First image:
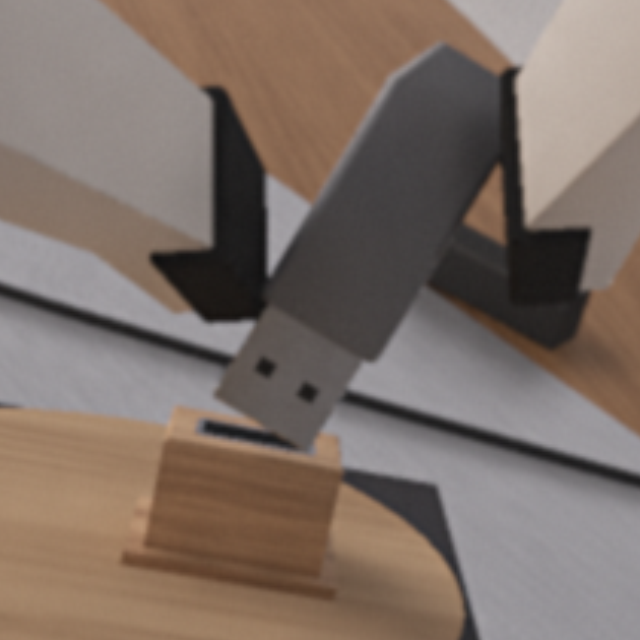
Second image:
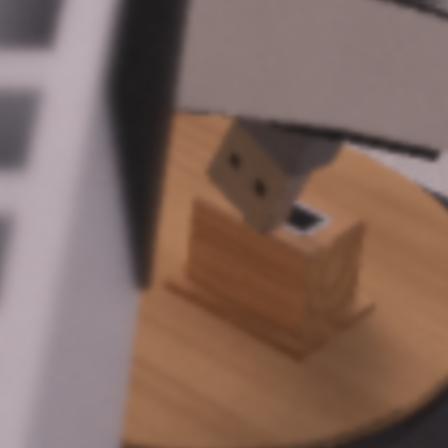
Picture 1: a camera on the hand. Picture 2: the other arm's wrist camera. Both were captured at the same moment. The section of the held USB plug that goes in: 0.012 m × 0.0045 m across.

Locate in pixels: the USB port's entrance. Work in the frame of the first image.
x=256, y=436
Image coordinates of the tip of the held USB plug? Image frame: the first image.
x=261, y=421
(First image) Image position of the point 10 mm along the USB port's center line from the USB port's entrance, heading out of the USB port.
x=274, y=354
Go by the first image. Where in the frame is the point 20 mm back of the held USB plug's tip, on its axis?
x=356, y=264
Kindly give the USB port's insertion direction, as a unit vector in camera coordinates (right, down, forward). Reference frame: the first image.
[-0.22, 0.96, 0.19]
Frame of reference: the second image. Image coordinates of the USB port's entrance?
x=279, y=208
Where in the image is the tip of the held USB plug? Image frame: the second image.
x=242, y=201
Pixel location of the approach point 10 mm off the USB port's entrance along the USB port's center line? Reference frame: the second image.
x=286, y=144
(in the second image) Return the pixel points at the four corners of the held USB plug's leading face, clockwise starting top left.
x=202, y=174, x=226, y=166, x=282, y=228, x=259, y=237
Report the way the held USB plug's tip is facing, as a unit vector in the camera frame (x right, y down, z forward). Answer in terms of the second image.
[-0.43, 0.80, 0.43]
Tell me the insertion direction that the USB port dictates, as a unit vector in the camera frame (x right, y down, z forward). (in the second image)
[-0.13, 0.93, 0.35]
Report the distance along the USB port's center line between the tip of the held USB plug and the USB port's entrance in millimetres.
5 mm
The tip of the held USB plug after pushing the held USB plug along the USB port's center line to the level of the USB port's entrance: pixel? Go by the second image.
x=239, y=231
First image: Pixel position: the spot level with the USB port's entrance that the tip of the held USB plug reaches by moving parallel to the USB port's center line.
x=252, y=460
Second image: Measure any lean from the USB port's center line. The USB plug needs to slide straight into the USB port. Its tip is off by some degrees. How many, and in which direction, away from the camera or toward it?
8 degrees, away from the camera.
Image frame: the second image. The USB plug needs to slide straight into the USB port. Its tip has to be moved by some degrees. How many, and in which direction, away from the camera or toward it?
8 degrees, toward the camera.
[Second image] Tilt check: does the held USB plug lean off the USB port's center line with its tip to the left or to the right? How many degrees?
18° left
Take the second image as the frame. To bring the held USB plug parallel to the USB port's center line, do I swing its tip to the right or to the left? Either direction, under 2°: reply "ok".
Right
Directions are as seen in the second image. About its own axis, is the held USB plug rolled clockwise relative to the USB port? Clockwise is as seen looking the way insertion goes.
Yes
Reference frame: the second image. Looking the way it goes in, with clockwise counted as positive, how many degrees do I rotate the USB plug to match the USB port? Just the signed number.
-6
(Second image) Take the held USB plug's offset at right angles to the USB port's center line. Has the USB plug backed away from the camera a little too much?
No
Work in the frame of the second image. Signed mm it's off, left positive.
5 mm
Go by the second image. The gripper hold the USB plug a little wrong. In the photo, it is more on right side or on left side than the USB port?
Left side
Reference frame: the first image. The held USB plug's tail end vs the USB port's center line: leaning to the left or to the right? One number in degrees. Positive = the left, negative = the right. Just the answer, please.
-19
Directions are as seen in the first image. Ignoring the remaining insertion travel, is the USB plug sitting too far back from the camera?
No.
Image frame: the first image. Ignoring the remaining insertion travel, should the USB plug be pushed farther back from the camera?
Yes.
